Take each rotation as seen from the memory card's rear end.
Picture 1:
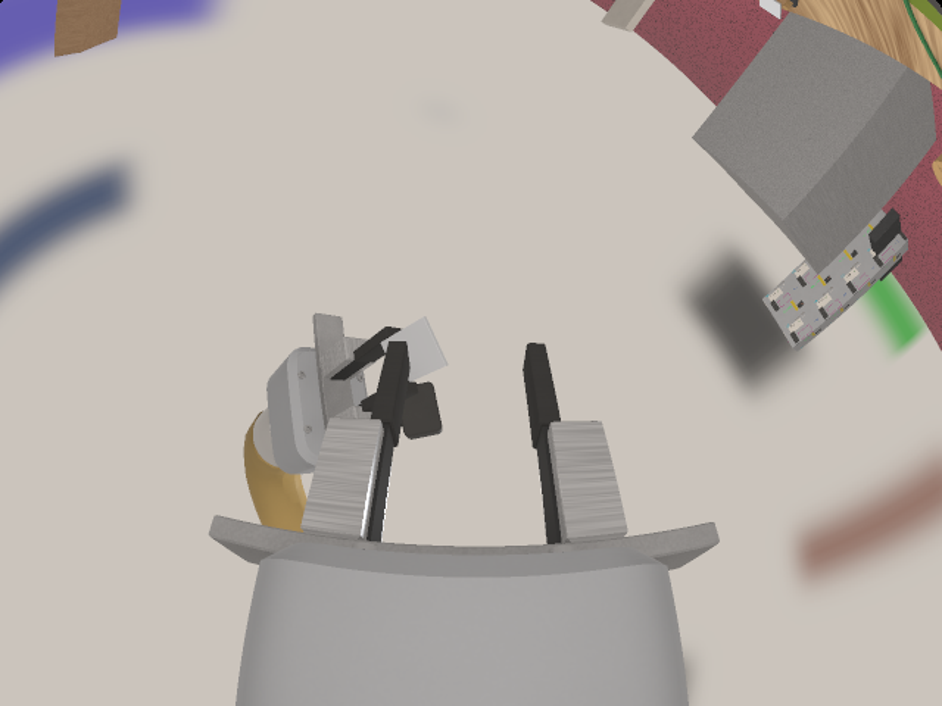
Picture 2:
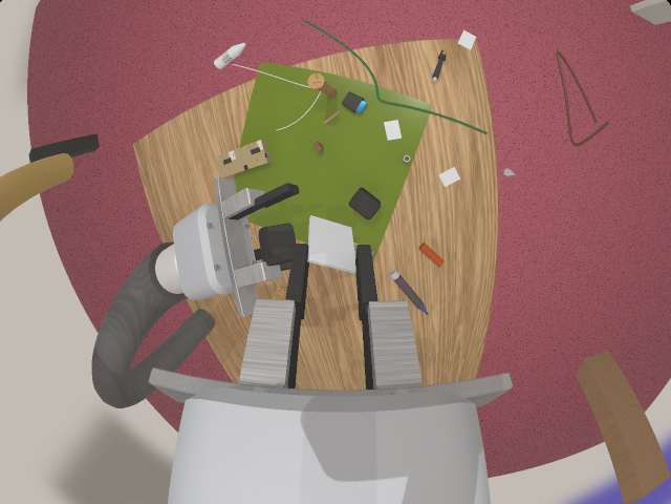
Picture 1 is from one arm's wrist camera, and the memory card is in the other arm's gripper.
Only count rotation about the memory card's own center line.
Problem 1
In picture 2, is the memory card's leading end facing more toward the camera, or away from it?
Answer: Away

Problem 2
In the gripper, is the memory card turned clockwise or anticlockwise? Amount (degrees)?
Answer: Clockwise, 22°
